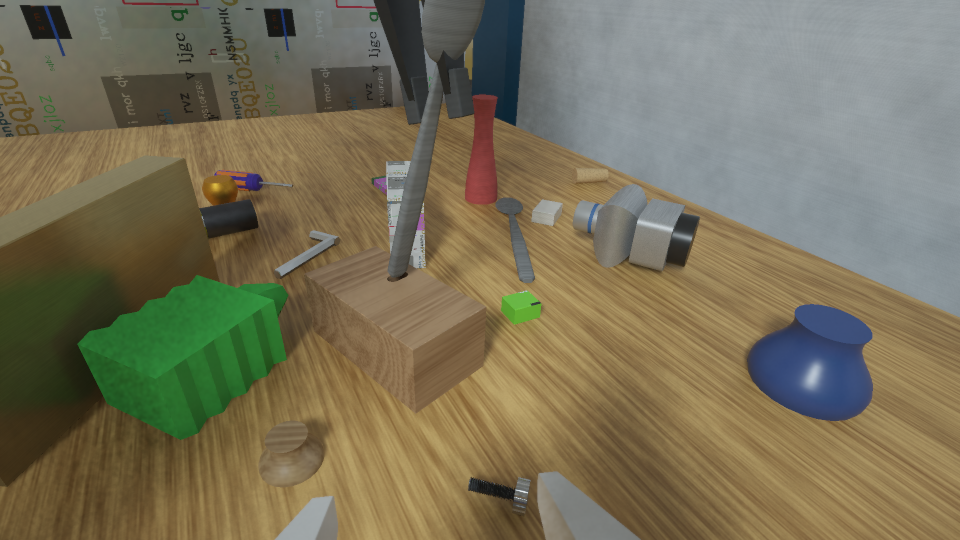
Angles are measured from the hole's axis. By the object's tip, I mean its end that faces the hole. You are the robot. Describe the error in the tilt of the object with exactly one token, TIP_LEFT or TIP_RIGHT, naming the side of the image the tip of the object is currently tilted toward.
TIP_LEFT
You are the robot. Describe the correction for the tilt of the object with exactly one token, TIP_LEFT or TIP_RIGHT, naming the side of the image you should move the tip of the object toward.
TIP_RIGHT
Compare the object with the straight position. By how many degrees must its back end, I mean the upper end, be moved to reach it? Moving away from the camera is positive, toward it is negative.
+14°
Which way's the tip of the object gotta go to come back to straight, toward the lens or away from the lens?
Toward
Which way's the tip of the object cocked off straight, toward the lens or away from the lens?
Away
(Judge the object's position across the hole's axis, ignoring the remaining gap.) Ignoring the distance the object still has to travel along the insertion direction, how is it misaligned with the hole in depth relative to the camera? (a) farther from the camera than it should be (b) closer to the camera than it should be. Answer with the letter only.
b
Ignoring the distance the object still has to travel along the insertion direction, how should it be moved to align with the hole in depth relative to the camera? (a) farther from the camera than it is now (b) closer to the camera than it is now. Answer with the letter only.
a
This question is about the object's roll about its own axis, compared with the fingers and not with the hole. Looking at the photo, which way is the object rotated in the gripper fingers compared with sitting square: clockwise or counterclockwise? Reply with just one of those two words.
clockwise
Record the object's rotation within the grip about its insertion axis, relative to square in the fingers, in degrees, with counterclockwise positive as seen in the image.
-26°
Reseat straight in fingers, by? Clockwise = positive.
-26°
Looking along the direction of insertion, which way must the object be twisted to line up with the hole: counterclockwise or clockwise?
counterclockwise
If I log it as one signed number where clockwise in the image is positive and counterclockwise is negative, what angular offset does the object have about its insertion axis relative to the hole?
10°
